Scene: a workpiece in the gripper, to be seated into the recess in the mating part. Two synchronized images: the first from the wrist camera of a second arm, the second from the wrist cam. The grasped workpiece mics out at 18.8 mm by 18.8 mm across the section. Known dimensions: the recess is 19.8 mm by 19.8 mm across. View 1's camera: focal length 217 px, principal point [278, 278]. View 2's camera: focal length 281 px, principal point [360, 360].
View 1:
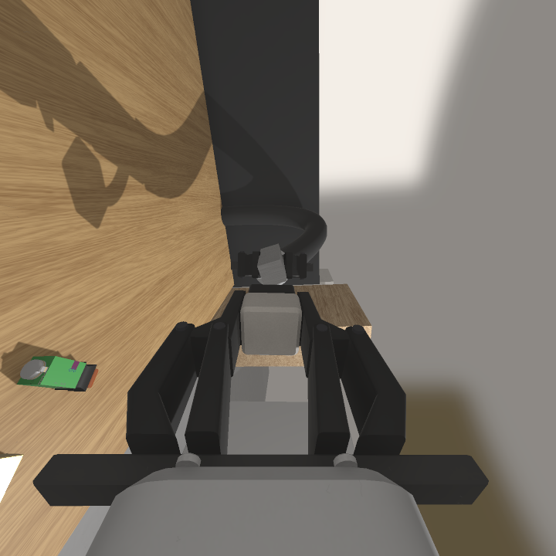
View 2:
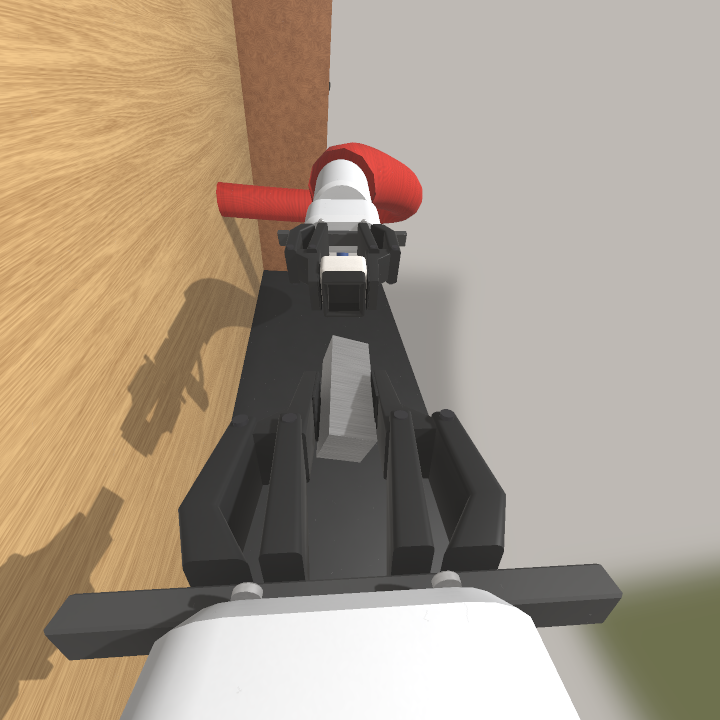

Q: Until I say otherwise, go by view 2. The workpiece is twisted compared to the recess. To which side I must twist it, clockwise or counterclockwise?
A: Counterclockwise
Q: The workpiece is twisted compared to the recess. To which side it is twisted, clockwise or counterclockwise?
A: Clockwise
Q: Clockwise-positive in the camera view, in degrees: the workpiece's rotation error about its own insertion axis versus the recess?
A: 19°
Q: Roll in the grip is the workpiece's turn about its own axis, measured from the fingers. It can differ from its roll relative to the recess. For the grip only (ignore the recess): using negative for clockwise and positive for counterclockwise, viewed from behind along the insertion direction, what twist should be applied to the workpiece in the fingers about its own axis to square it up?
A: 19°
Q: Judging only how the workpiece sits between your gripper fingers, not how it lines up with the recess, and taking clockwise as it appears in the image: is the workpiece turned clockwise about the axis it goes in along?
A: Yes
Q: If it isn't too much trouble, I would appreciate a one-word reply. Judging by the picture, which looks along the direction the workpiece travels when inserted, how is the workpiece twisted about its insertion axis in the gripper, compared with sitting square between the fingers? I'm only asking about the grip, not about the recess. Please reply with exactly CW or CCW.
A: CW
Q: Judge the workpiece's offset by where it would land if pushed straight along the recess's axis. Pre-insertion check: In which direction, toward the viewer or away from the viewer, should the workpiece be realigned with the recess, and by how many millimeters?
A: Toward the viewer, 2 mm
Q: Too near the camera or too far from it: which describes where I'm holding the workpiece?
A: Too far from it.
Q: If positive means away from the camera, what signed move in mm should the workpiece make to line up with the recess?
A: -2 mm
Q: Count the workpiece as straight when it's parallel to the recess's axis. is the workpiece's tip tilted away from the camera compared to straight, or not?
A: yes
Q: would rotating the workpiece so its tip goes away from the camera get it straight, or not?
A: no
